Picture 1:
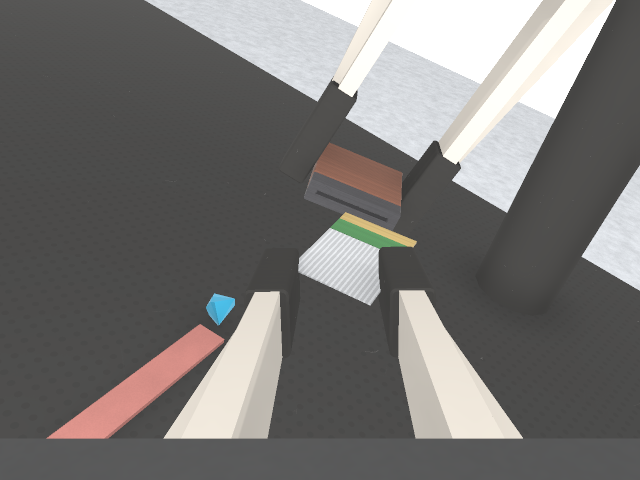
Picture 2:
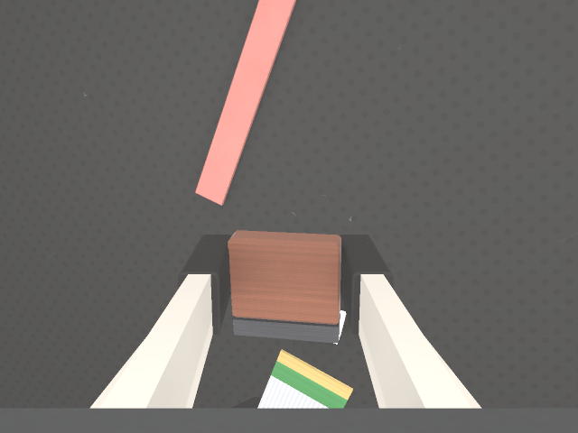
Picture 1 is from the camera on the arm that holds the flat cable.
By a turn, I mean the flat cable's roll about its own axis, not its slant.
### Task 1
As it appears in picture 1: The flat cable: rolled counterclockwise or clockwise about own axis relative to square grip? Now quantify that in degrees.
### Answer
Clockwise, 11 degrees

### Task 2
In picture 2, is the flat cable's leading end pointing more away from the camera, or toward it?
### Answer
Toward

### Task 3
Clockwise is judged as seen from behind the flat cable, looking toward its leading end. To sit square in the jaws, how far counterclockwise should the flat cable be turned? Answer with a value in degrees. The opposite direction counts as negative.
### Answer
11

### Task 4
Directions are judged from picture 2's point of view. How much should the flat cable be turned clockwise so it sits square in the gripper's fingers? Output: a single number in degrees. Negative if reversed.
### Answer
11
